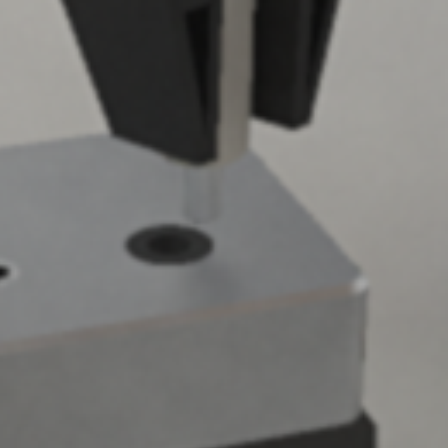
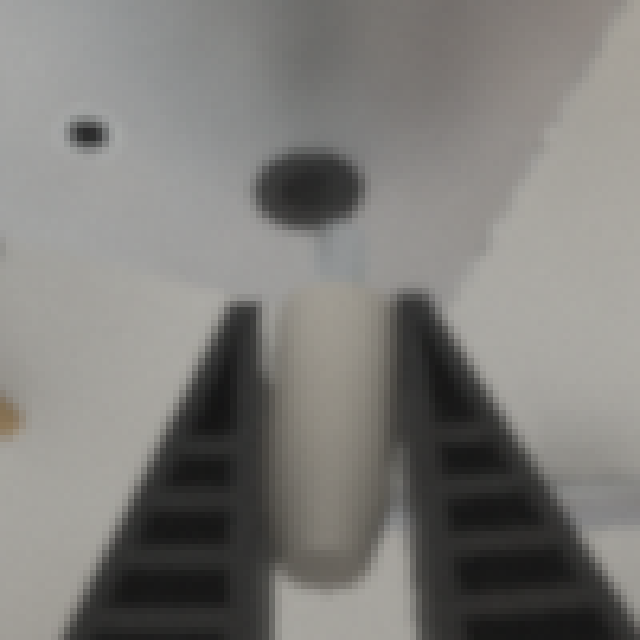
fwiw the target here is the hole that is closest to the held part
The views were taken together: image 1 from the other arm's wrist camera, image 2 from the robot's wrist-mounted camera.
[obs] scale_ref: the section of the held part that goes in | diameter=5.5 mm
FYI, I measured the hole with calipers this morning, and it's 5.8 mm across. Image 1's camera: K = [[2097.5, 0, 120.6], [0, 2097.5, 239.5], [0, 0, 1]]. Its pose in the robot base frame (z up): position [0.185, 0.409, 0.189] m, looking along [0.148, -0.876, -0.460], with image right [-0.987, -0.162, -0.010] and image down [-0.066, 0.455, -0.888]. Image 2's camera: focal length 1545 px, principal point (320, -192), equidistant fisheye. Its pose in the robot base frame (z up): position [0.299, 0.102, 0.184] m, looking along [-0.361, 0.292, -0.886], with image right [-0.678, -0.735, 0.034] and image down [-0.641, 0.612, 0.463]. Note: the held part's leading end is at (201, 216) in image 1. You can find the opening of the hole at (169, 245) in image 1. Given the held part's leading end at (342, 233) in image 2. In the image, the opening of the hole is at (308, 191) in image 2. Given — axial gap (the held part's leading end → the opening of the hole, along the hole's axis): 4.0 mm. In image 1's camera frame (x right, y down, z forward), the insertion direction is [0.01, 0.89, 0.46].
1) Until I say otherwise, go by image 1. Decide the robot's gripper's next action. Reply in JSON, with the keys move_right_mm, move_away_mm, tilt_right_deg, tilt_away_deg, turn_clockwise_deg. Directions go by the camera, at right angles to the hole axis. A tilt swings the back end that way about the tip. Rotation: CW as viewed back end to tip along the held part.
{"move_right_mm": -4.0, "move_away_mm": -0.3, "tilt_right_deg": 0, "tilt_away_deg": 8, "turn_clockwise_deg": 0}

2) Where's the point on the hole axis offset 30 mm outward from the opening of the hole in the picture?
(169, 26)

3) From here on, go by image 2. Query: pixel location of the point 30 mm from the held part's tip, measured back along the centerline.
(328, 483)

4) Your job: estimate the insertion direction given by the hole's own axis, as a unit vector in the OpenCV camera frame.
[-0.03, -0.46, 0.89]

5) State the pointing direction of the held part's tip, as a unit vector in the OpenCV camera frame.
[0.05, -0.55, 0.83]

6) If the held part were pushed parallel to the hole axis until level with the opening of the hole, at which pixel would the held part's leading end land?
(340, 207)

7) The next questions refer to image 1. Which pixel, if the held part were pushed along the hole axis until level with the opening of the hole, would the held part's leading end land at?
(200, 244)

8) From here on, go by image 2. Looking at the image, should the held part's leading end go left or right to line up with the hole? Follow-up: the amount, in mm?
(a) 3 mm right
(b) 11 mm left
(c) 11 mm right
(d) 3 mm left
d

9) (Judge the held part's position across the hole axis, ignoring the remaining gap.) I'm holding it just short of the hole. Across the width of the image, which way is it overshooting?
To the right.

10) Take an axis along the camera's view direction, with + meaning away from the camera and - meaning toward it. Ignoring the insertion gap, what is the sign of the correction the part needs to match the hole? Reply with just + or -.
-

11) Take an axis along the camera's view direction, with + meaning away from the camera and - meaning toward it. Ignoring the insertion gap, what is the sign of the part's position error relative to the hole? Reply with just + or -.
+
